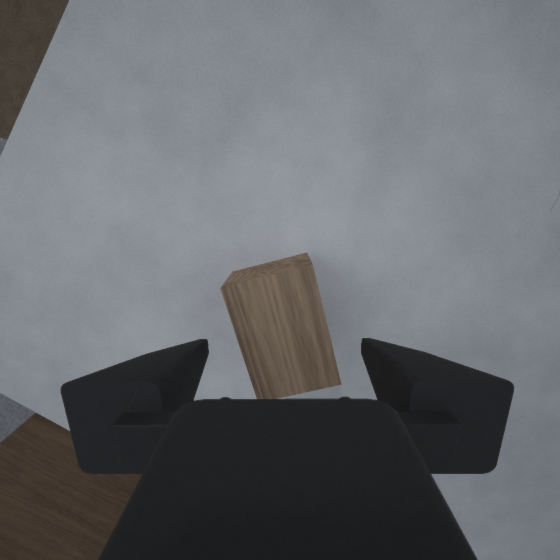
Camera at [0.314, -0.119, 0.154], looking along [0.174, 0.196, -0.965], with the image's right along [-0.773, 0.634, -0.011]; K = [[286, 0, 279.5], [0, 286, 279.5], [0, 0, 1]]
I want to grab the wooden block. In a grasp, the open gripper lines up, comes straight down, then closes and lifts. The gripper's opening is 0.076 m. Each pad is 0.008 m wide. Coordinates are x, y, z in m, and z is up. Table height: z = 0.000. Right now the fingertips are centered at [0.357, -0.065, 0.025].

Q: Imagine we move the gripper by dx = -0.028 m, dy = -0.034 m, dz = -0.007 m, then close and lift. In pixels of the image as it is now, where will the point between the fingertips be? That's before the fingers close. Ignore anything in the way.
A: [284, 256]

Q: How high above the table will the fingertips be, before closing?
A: 0.019 m

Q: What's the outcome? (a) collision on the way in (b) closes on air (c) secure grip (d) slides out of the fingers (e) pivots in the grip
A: d
